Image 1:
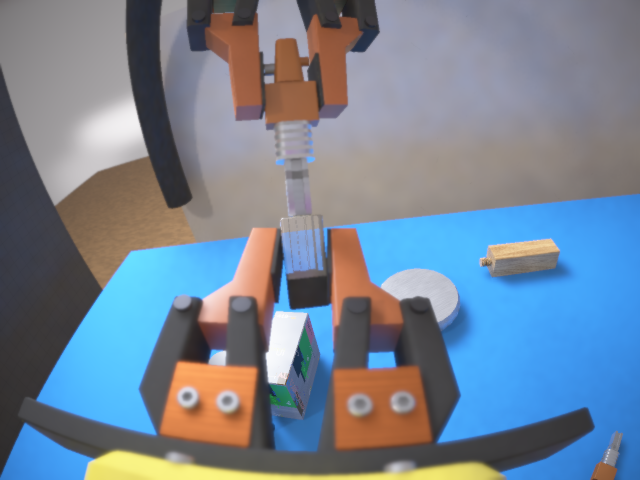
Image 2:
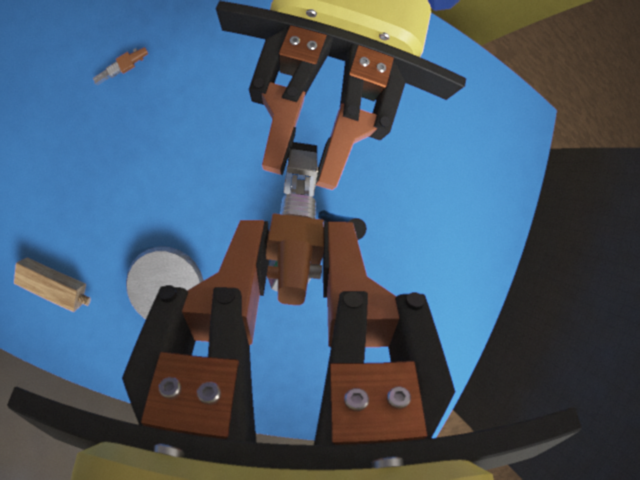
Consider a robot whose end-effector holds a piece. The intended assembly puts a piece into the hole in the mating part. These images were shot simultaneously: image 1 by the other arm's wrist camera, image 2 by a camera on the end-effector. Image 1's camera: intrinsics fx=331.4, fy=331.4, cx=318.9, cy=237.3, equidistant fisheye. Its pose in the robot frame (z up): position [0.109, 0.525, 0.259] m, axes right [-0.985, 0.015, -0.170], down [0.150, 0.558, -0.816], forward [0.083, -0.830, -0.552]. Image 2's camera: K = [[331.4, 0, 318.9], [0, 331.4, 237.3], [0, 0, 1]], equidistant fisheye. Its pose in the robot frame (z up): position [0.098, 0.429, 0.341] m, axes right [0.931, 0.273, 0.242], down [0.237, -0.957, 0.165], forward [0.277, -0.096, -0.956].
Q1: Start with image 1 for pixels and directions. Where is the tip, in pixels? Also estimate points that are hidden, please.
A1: (300, 215)
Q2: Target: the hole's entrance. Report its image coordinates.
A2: (300, 216)
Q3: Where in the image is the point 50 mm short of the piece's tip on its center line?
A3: (287, 68)
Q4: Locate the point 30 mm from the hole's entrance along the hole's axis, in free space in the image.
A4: (291, 124)
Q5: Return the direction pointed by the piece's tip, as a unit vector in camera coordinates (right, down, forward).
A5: [0.09, 0.99, 0.05]
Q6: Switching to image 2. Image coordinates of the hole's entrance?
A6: (300, 182)
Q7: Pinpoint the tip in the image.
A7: (300, 183)
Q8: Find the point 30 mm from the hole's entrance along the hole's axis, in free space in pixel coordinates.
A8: (296, 226)
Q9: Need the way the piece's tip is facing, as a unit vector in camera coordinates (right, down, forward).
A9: [-0.01, -0.62, 0.78]
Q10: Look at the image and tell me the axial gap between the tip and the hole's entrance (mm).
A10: 0 mm
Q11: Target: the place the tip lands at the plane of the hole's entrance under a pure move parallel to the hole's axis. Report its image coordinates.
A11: (300, 182)
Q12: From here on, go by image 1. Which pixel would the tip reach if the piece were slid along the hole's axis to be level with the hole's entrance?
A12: (300, 216)
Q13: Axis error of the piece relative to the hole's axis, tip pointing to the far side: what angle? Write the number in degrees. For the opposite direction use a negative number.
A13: 0
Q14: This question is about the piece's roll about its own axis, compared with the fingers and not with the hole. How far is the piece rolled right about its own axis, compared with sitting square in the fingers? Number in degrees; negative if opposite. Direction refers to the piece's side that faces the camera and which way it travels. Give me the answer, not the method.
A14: -7
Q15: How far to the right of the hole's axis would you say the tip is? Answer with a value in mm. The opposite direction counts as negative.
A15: 0
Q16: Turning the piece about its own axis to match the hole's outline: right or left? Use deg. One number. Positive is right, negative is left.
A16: 0
